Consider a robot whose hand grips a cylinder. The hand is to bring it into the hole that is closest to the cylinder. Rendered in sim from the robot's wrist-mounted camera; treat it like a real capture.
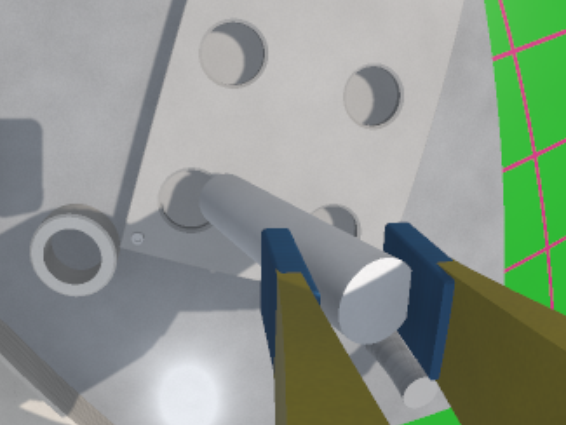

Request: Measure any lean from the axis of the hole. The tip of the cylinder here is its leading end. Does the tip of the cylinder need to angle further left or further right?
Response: Further right
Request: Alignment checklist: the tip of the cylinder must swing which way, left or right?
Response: right
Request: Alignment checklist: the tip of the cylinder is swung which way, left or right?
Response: left
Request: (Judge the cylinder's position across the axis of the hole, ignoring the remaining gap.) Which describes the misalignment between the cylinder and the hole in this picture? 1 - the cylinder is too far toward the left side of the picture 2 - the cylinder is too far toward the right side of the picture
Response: 2
